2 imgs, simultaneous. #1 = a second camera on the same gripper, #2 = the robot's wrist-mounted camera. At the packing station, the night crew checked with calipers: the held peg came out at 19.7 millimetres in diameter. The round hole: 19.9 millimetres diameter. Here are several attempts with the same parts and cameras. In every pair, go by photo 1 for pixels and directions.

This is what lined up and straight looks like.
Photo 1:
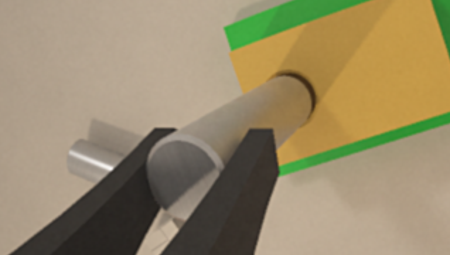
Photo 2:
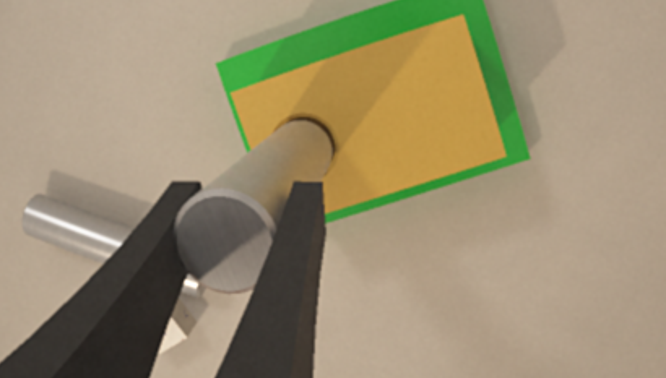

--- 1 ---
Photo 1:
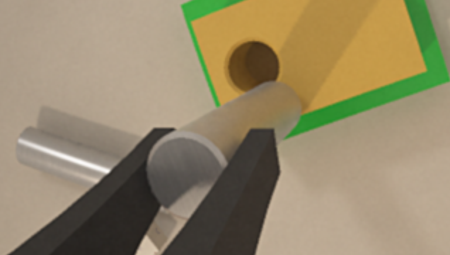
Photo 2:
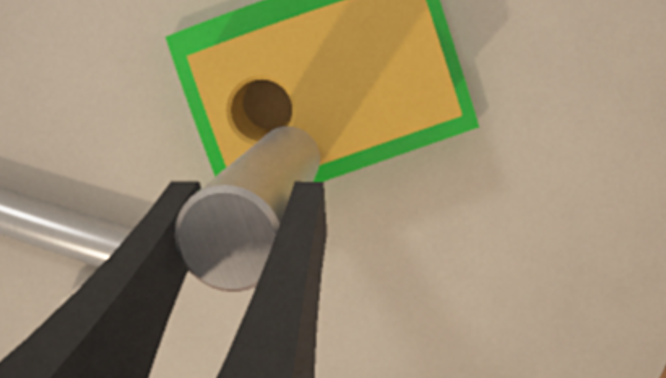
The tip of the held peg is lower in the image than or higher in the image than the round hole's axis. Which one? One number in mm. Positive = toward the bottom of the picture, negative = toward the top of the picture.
14.4
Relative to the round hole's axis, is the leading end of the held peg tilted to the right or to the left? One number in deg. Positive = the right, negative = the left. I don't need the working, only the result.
5
